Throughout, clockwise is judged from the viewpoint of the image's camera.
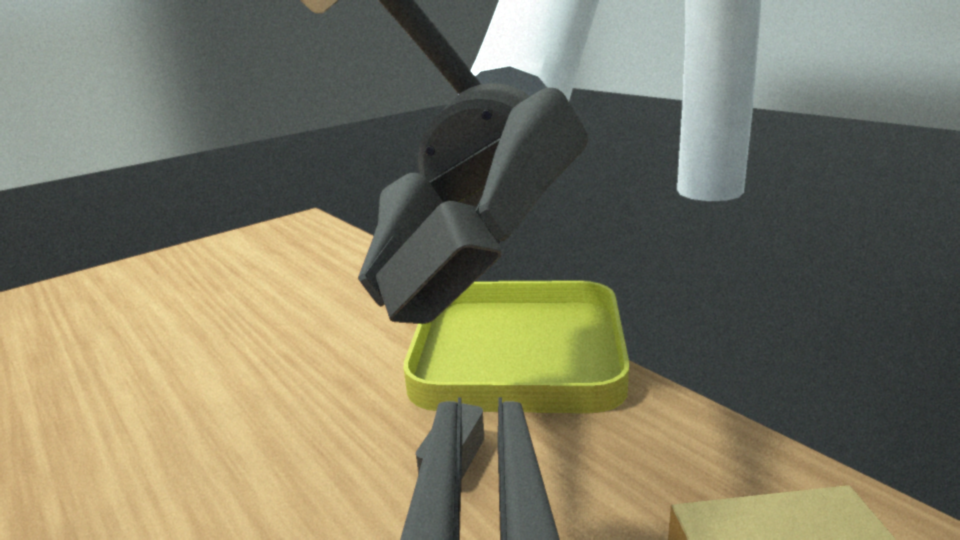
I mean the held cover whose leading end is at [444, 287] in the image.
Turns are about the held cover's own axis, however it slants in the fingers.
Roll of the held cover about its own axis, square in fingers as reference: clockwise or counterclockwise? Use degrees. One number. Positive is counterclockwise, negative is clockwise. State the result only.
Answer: +17
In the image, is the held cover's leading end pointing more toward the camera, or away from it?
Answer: Toward
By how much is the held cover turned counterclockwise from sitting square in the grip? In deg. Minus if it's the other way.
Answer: +17
